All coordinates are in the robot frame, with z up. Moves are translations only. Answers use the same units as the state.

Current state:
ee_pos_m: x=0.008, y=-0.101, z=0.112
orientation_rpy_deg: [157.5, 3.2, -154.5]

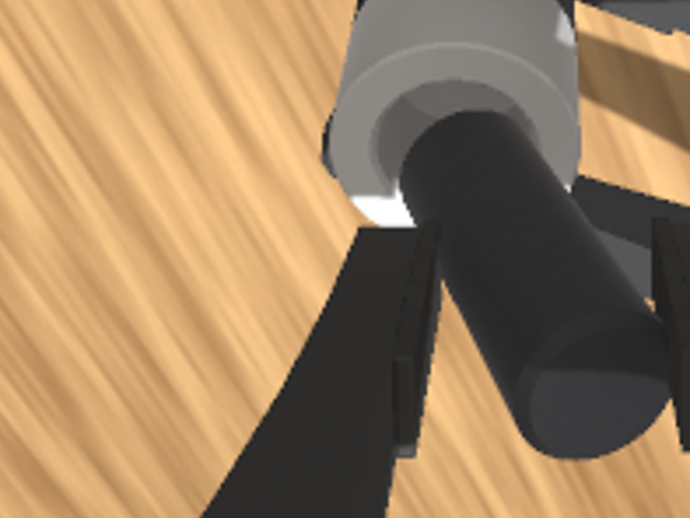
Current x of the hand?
0.008 m

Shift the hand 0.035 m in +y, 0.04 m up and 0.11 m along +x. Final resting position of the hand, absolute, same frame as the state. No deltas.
x=0.118, y=-0.066, z=0.152
